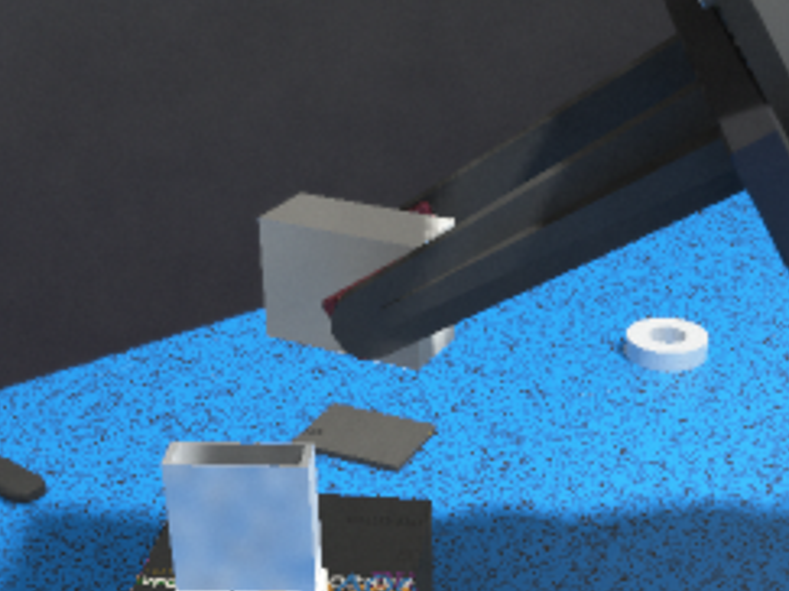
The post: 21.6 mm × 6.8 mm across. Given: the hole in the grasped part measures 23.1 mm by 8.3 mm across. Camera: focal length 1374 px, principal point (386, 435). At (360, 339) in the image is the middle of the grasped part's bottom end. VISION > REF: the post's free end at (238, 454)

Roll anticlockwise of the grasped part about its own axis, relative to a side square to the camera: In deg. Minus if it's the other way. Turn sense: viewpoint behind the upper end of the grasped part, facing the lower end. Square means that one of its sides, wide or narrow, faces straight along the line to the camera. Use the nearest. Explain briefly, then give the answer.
Across its lower end, its midline runs from (287, 322) to (436, 356)
Square to the camera, that would run from (274, 342) to (446, 336)
So it's rolled about 31° clockwise
Answer: -31
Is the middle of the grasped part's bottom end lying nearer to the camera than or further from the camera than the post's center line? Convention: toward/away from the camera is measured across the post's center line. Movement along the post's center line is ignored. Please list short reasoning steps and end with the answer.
Lower end at (360, 339), post at (238, 454)
Gap along the axis ≈ 9.0 mm
Pushed straight on, it lands at (362, 390)
Its miss has a component of 55.4 px further from the camera
Scale that way ≈ 3.18 px/mm
Offset = 55.4 / 3.18 = 17.4 mm
Answer: Further
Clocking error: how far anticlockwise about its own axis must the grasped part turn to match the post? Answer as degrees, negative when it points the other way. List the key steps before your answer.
Across its lower end, its midline runs from (287, 322) to (436, 356)
Matched to the post, that would run from (275, 337) to (446, 340)
So it's rolled about 24° clockwise
Answer: 24
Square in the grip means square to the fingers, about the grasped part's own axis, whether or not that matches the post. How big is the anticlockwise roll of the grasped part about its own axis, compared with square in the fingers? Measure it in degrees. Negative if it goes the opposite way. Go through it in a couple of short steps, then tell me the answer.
Across its lower end, its midline runs from (287, 322) to (436, 356)
Square in the fingers, that would run from (275, 337) to (446, 340)
So it's rolled about 24° clockwise
Answer: -24
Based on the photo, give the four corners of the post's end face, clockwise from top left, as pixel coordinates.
(170, 441), (314, 443), (308, 467), (160, 464)
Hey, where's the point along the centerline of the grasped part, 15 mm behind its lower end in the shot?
(357, 248)
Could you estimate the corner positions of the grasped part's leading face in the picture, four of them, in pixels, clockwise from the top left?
(267, 337), (307, 308), (454, 340), (418, 372)
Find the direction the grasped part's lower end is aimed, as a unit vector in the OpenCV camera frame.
[0.02, 0.87, 0.50]
